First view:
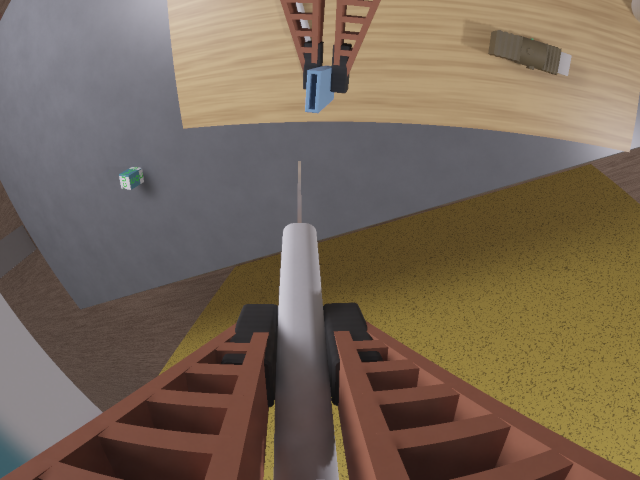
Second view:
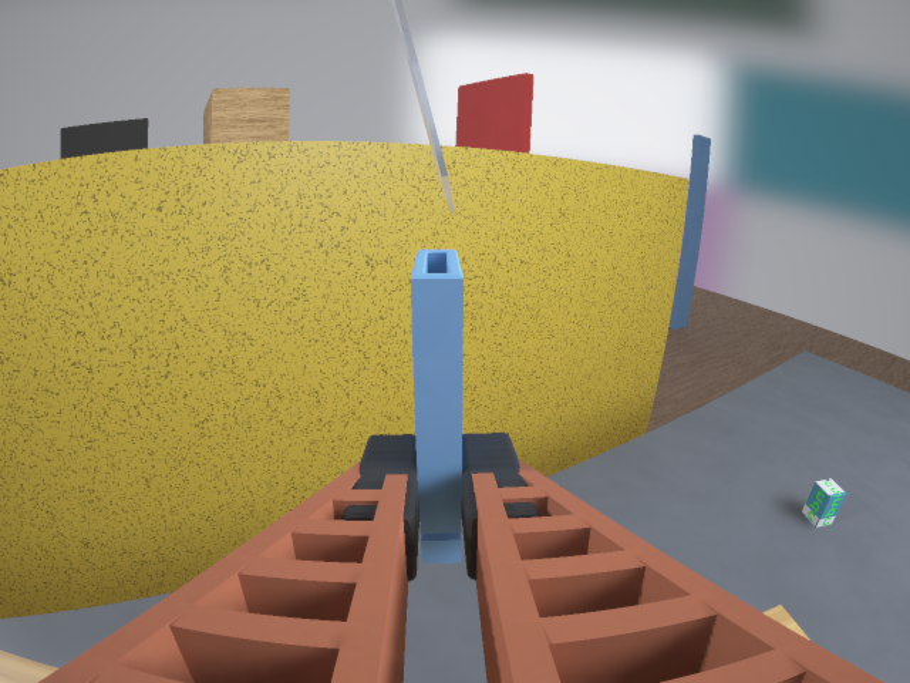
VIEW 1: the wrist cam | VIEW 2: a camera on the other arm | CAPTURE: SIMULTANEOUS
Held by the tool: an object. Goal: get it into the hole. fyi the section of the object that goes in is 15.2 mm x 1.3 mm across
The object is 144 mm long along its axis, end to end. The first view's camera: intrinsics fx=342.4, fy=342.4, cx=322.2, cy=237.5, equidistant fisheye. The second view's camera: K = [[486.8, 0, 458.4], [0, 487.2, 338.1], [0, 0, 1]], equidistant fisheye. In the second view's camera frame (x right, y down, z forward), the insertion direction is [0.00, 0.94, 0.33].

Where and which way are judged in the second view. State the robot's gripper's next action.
Tilt the object's back end 14 deg right, pivoting on its leading end. Turn it 2 deg clockwise, as seen from its back end. Move the object 2.6 mm left and 38.6 mm closer to the camera. Then push it straight in.
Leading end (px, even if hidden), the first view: (299, 170)
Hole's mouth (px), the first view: (312, 91)
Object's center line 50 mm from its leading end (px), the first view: (299, 221)
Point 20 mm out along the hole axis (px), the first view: (302, 97)
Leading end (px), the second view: (452, 212)
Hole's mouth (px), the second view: (436, 260)
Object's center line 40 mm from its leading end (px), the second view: (406, 39)
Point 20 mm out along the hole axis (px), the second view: (436, 118)
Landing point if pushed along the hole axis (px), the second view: (452, 229)
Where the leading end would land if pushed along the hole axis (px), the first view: (301, 167)
